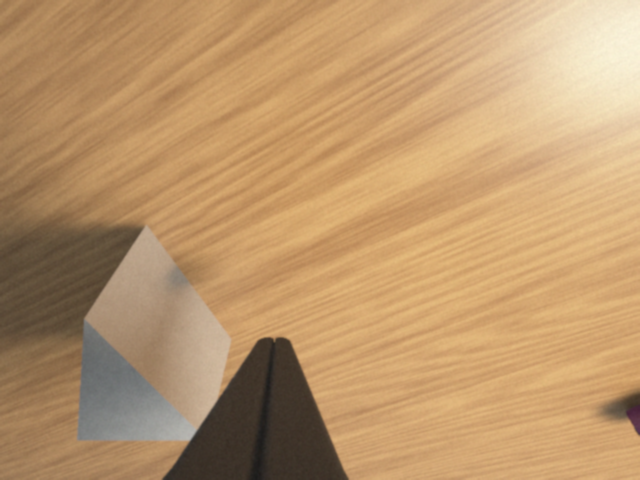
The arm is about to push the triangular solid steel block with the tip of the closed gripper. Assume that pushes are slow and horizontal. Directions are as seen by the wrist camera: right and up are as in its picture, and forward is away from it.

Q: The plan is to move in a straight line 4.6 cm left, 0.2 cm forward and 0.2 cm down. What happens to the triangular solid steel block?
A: It slides, and turns counterclockwise by about 45° (seen from above).
